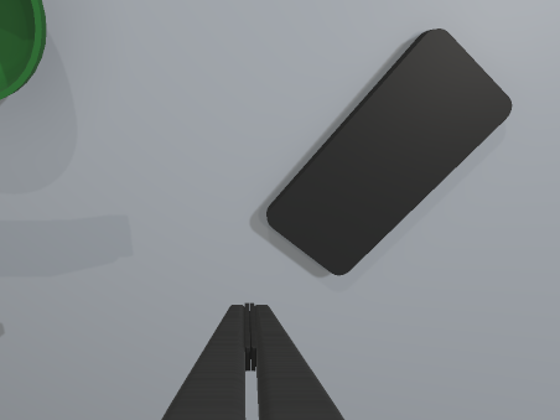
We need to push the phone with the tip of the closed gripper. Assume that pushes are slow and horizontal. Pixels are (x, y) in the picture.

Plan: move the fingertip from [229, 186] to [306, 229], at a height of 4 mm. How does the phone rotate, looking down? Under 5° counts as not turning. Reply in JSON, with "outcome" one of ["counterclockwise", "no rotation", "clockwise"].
{"outcome": "counterclockwise"}
